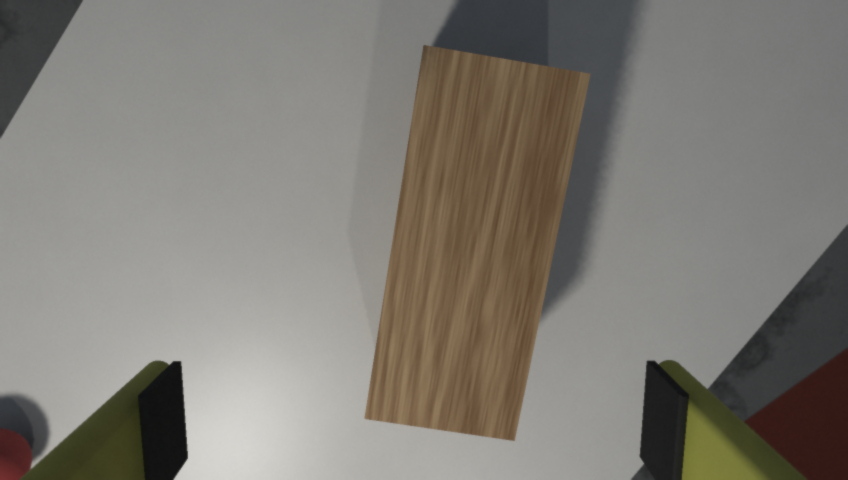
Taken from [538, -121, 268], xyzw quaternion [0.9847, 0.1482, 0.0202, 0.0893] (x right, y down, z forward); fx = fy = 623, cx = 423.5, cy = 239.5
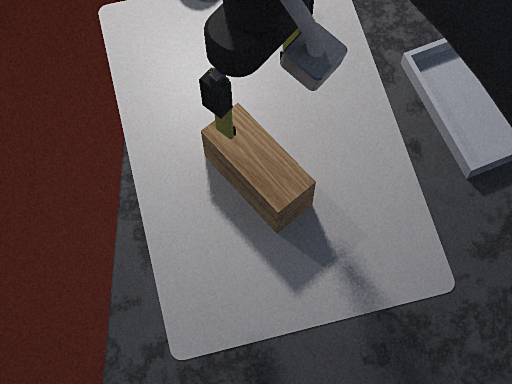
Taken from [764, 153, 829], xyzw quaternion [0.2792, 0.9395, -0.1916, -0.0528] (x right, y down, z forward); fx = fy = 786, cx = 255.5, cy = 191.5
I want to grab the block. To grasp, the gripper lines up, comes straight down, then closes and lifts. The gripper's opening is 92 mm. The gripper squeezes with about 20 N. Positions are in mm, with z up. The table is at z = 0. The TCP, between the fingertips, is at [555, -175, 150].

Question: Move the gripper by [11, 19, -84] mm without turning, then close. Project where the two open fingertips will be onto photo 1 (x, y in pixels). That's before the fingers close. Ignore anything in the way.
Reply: [325, 251] and [604, 252]

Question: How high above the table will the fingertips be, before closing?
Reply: 67 mm

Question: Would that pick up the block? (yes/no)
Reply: no
